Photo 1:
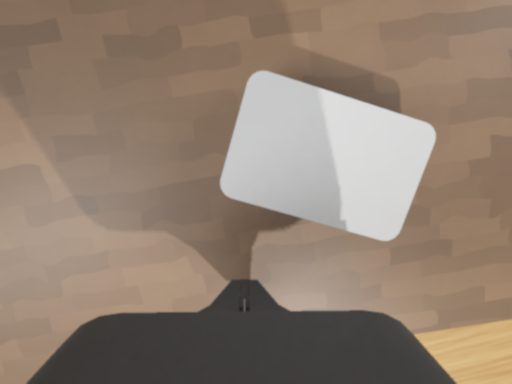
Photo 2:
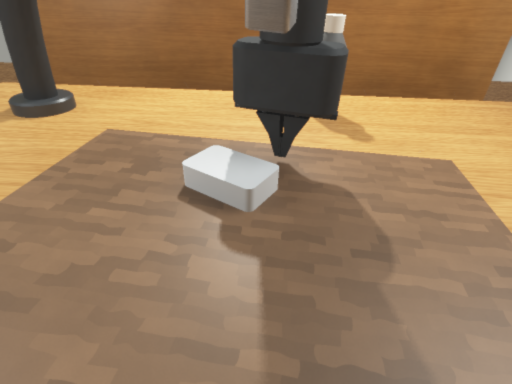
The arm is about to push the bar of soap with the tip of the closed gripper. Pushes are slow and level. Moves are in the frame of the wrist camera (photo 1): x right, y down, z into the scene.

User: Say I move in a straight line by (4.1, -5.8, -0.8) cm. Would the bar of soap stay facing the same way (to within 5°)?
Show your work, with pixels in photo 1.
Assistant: The push goes from (244, 291) to (325, 181).
In photo 1, it goes mostly up.
The center of mass is at (320, 159).
The push's line passes right of the center of mass.
Pushing up, right of the center of mass, turns it counterclockwise.
Answer: No.

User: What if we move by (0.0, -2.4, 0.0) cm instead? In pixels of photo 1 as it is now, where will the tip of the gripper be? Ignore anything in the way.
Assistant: (244, 245)

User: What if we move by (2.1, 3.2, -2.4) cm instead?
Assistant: (290, 383)
